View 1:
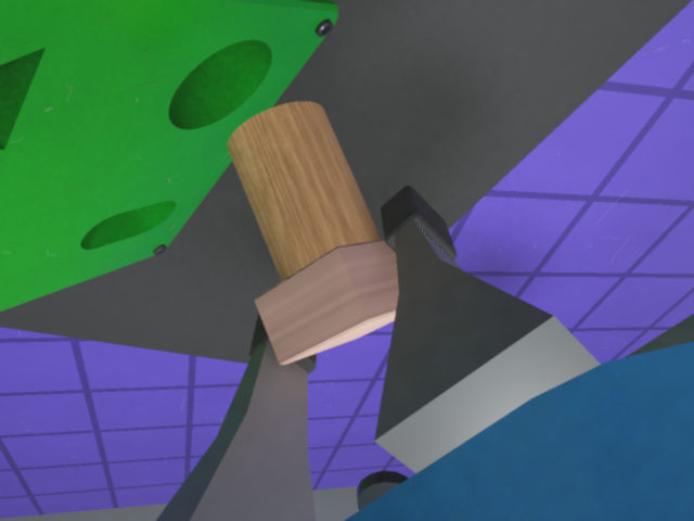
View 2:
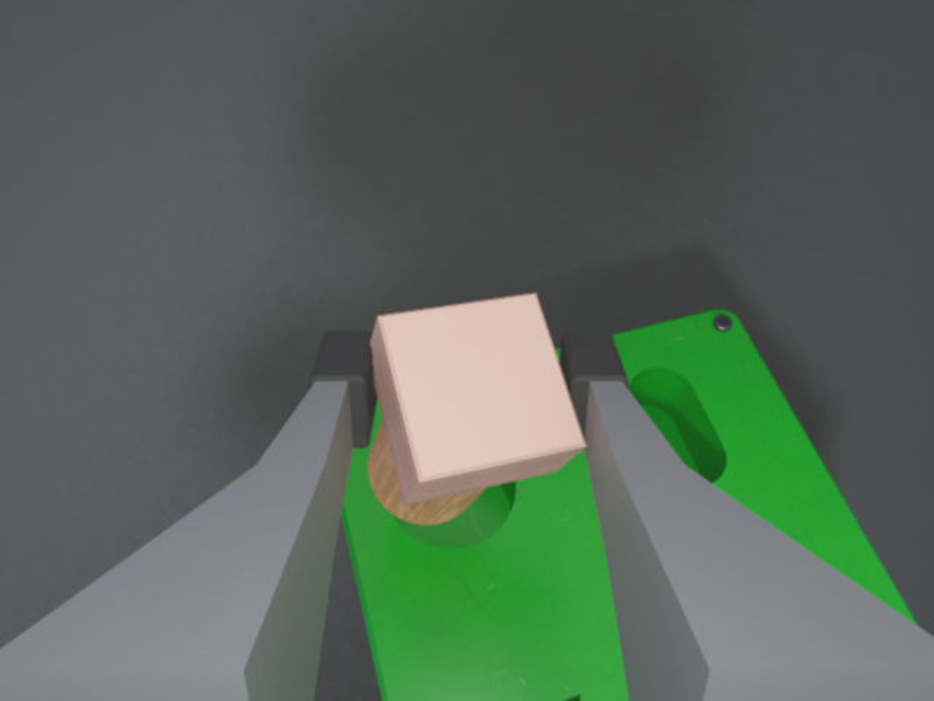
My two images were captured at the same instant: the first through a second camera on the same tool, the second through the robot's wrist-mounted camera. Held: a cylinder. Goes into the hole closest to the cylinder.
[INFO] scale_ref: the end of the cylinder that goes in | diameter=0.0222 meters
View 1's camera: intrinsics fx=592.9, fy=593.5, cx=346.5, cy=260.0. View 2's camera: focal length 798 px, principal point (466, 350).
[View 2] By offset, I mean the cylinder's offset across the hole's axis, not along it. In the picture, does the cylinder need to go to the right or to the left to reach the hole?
It needs to go to the right.

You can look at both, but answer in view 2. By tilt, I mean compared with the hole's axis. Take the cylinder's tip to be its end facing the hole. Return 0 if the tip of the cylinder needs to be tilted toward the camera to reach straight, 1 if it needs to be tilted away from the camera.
0

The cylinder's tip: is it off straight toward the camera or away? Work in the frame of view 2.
Away, by 9°.

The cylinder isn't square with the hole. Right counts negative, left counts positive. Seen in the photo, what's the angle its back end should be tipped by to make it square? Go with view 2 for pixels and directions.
12°

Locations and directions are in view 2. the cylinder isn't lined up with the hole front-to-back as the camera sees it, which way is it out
forward, toward the camera

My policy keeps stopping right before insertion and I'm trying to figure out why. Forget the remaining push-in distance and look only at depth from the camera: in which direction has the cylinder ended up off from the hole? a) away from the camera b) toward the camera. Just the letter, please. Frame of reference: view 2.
b
